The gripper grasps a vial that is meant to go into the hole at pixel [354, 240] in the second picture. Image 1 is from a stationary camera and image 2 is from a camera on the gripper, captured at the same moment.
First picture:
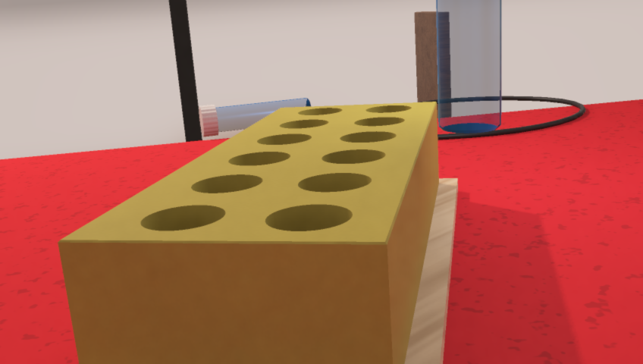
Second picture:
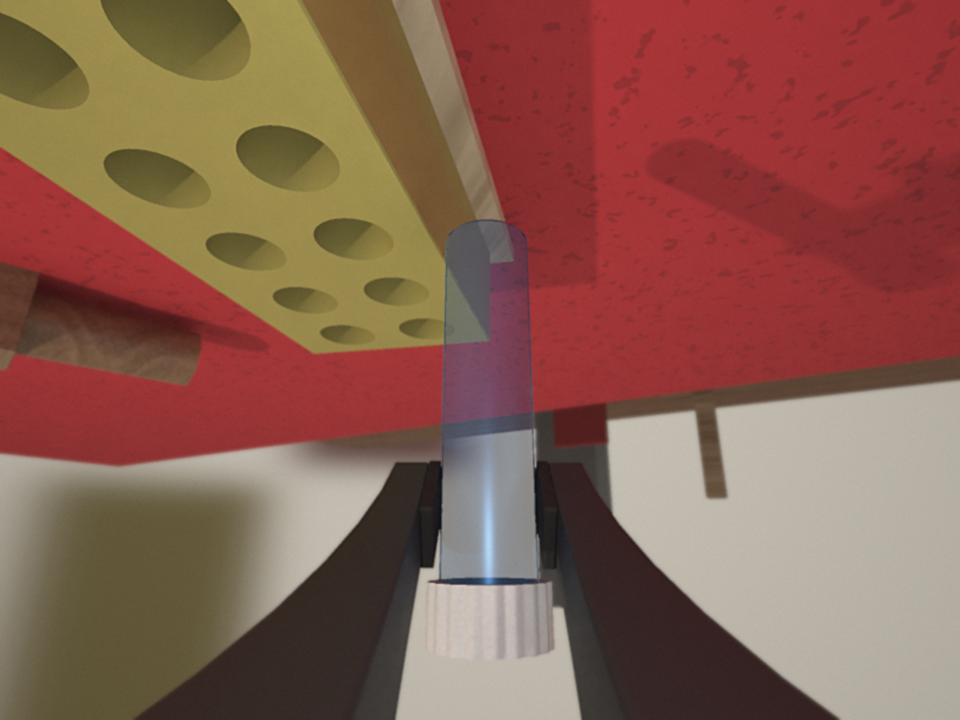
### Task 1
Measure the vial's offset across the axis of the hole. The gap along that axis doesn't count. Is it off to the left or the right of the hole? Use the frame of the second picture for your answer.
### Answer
right

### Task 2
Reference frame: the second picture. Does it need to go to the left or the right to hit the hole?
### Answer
left

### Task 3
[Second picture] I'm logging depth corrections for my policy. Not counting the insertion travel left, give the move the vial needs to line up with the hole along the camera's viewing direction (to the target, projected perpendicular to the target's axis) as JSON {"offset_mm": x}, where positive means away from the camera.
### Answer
{"offset_mm": 16.5}

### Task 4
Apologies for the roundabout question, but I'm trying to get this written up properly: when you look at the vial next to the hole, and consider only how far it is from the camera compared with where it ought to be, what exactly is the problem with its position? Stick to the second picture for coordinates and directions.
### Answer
It's too close to the camera
